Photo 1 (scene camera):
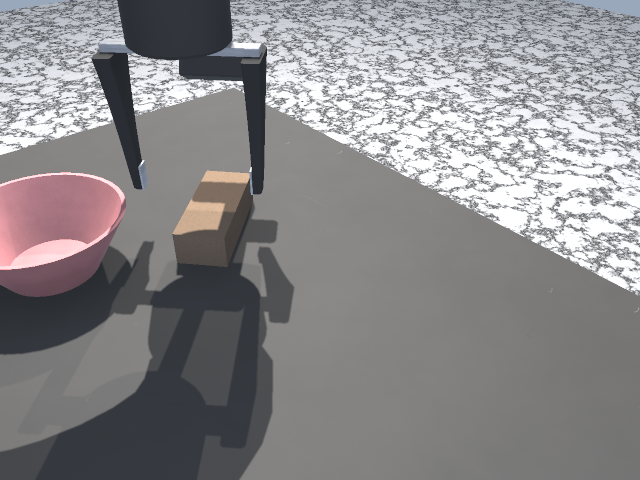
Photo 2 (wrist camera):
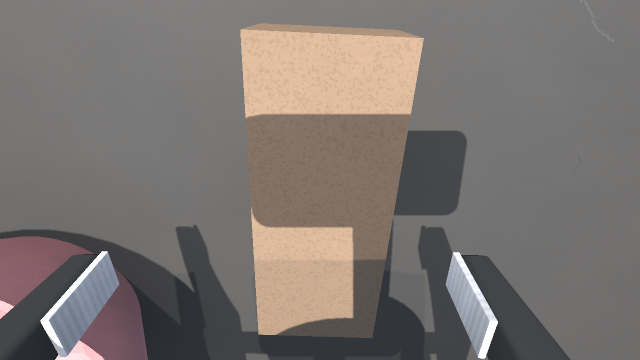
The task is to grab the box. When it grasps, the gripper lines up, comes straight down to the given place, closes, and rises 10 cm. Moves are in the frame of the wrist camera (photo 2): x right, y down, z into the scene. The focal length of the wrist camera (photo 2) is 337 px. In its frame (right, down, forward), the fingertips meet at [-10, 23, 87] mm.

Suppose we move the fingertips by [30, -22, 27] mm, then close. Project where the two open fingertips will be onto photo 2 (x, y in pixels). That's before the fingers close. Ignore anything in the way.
[251, 182] and [506, 182]

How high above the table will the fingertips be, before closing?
8 mm

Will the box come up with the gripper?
Yes
